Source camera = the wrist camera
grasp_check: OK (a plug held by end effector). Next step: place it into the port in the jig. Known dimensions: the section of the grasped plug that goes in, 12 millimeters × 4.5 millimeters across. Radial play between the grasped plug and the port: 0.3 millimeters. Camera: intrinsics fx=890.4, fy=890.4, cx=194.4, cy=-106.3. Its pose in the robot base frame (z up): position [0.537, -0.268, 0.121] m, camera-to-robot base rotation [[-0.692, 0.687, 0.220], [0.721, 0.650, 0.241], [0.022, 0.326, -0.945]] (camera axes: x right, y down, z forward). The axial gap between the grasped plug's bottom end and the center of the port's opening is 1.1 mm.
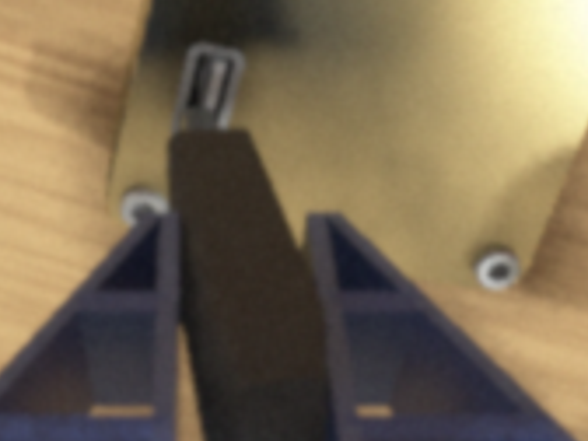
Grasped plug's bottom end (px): (195, 147)
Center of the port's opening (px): (206, 96)
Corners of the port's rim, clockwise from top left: (198, 51), (236, 58), (214, 138), (178, 132)
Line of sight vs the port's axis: 32 degrees
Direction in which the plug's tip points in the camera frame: [-0.14, -0.20, 0.97]
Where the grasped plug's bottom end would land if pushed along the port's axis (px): (195, 143)
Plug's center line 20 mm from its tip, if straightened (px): (200, 251)
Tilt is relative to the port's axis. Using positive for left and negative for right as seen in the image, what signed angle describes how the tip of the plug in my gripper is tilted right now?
7°
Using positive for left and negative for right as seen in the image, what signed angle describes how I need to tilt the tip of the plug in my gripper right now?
-7°
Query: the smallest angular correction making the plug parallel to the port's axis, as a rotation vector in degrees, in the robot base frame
[0, 10, 0]
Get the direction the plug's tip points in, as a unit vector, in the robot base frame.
[0.17, 0.00, -0.99]
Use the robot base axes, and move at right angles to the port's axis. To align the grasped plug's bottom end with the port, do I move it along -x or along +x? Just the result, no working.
-x
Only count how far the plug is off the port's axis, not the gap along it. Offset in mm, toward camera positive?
-7 mm
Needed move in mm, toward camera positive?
7 mm
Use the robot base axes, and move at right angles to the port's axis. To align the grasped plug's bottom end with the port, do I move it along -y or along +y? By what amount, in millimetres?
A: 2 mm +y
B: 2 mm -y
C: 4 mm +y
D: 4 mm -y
D
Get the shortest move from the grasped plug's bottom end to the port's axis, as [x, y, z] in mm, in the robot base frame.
[-6.3, -4.1, 0.0]
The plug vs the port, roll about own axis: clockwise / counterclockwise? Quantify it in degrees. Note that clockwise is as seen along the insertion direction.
12 degrees counterclockwise
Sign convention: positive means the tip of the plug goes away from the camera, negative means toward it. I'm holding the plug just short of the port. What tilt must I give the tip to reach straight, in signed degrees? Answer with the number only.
-7
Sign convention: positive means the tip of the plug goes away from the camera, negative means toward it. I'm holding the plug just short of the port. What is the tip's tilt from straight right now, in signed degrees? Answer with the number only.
7
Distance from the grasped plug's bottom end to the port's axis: 8 mm
